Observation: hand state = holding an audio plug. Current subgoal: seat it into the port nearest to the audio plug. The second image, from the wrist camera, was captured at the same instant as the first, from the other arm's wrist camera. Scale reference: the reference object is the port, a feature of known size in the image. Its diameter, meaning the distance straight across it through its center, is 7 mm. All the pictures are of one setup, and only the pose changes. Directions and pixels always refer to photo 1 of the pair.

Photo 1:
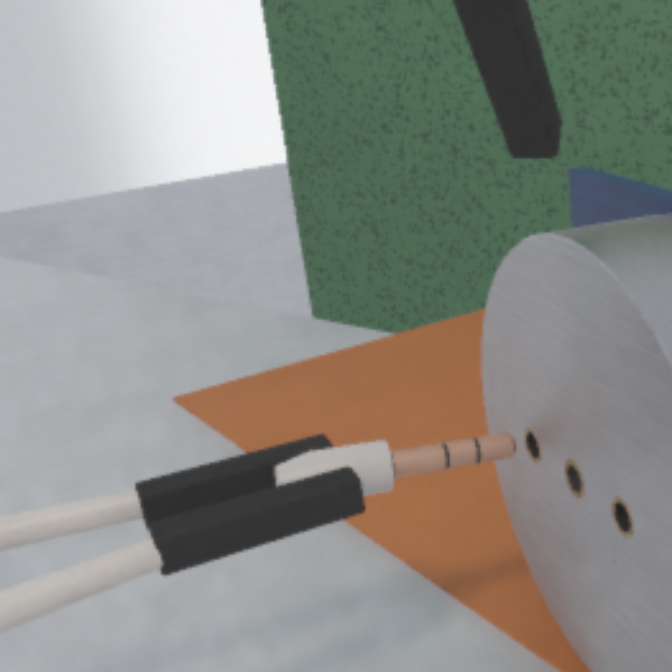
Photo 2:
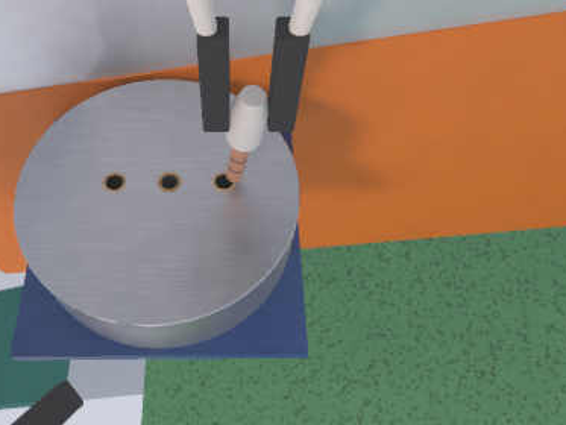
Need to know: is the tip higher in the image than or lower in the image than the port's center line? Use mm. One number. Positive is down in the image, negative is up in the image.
-1.7
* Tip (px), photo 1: [513, 444]
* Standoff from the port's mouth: 3.5 mm

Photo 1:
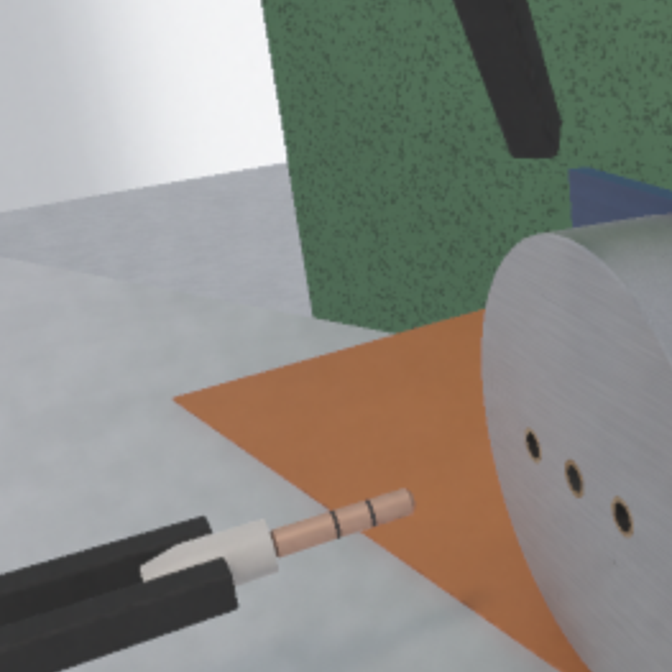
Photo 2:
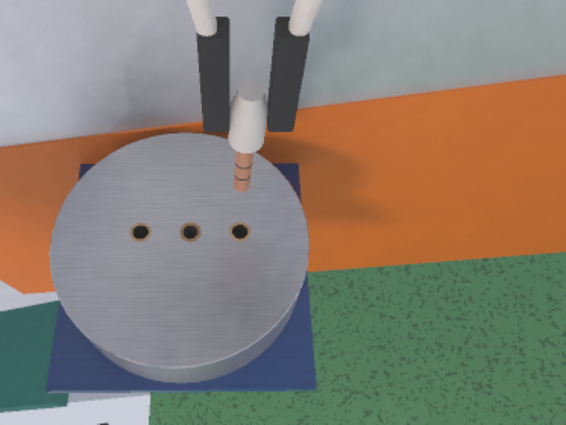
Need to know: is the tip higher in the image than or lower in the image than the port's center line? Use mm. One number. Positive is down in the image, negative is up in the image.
3.8
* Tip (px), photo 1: [412, 499]
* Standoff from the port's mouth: 30.7 mm

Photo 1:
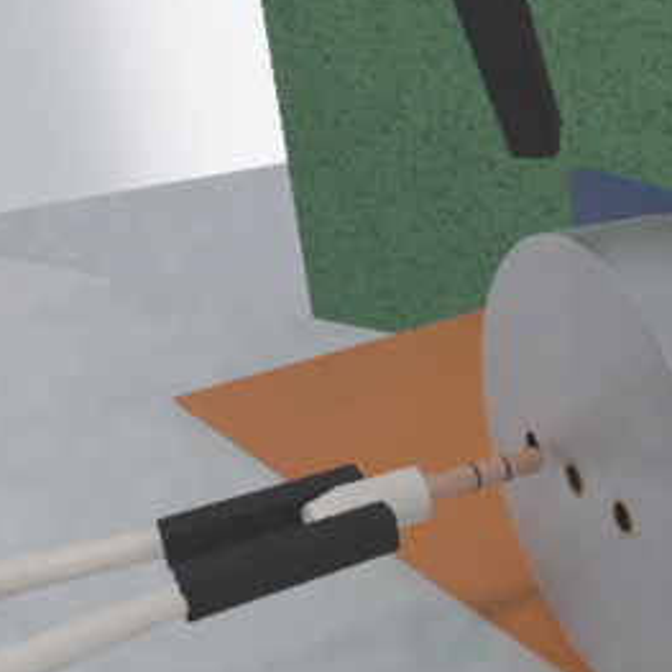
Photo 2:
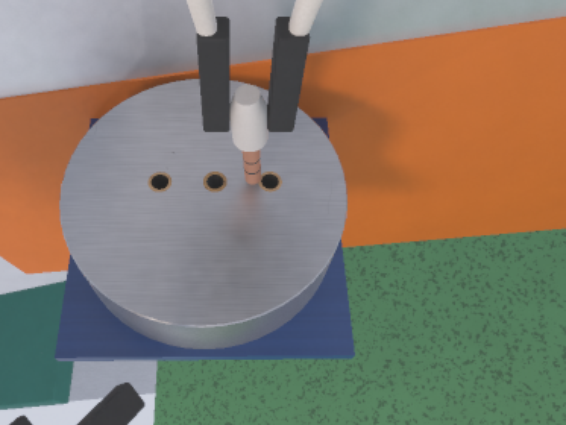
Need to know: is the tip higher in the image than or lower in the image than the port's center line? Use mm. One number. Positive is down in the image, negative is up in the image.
3.5
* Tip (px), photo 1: [538, 458]
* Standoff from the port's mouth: 1.9 mm

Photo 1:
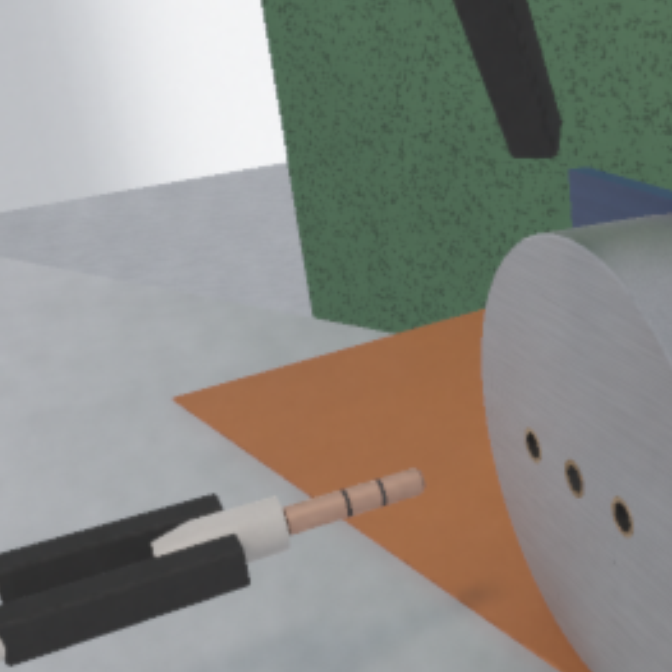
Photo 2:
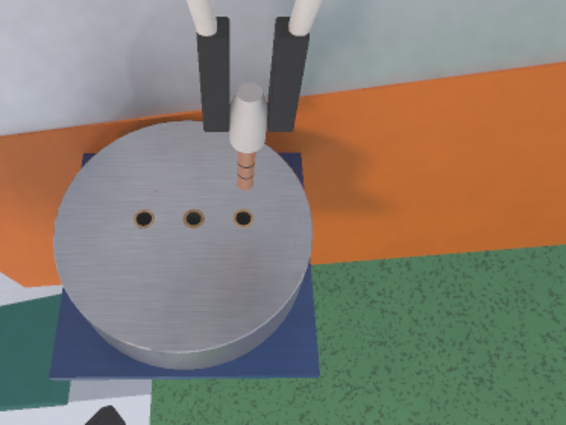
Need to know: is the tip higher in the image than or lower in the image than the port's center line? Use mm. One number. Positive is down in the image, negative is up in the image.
0.0
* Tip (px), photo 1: [421, 479]
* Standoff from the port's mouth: 28.0 mm

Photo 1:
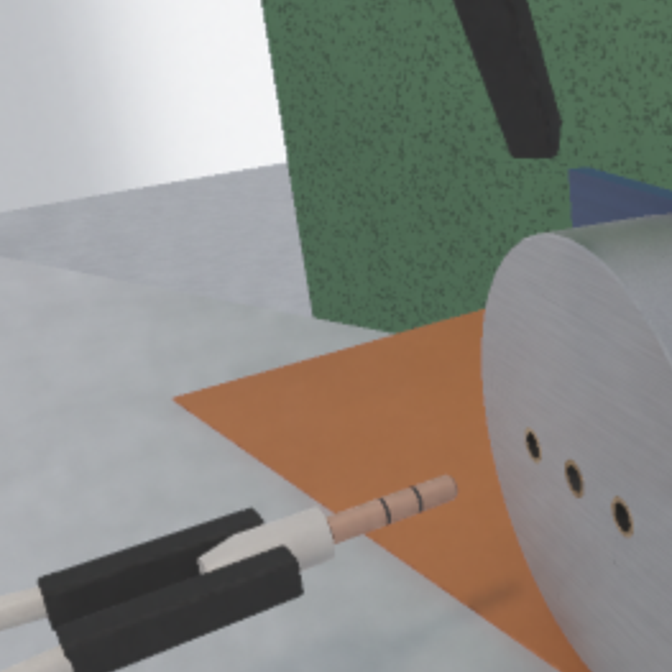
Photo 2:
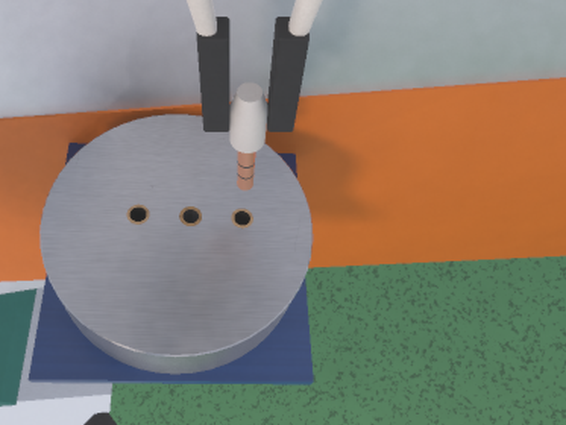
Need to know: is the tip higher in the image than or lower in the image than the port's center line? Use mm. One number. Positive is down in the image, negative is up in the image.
3.6
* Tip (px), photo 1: [453, 485]
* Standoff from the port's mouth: 21.2 mm

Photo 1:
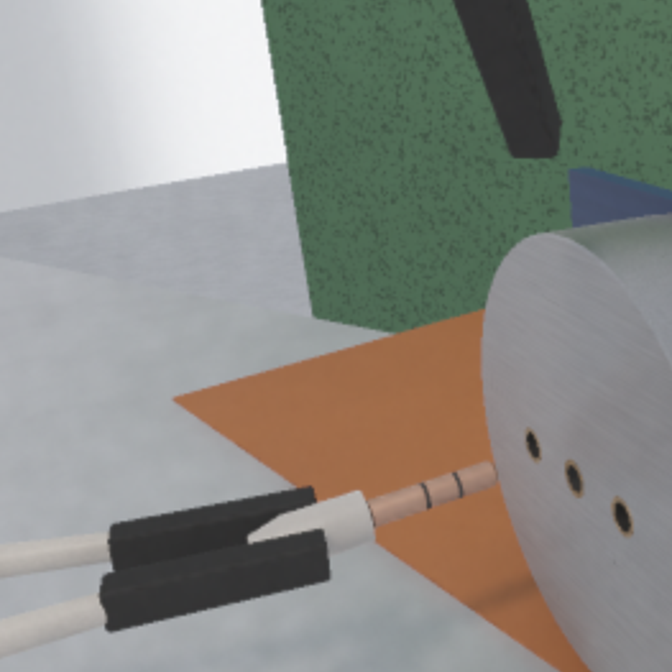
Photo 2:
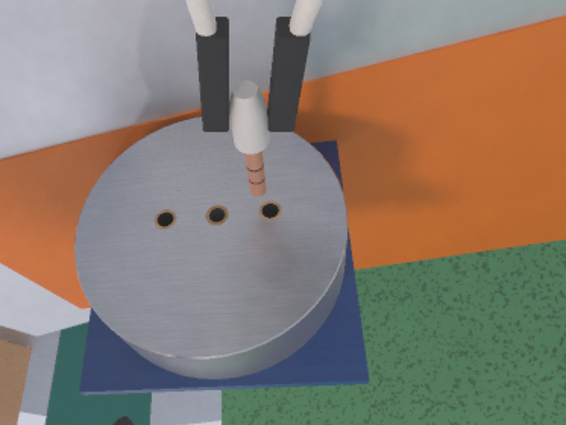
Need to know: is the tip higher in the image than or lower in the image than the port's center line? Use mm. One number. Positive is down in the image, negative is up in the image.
3.4
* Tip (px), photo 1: [494, 472]
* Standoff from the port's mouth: 11.8 mm
